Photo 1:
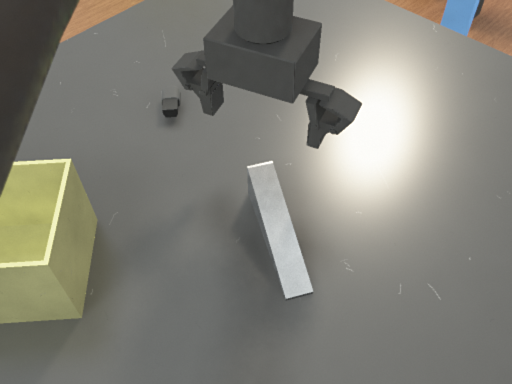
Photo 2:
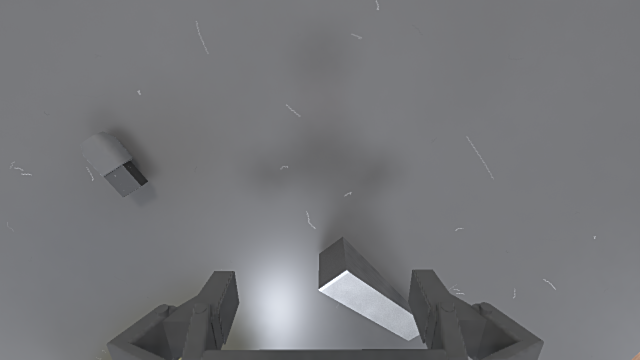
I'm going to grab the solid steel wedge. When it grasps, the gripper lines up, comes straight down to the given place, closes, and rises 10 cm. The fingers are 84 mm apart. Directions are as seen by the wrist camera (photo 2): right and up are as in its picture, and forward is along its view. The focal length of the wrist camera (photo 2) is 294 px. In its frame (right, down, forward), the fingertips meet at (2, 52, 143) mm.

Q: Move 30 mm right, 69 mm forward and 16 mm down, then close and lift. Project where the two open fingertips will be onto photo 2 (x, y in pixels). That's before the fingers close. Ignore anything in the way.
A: (305, 275) and (422, 274)

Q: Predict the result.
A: It's held firmly, and lifts cleanly.

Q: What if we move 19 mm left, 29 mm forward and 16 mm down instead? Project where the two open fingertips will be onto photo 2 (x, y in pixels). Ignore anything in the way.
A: (218, 296) and (362, 295)

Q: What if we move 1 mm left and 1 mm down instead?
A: (234, 289) and (407, 288)

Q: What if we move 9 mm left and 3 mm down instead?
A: (217, 293) and (390, 291)

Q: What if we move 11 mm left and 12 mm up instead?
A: (214, 262) and (387, 260)
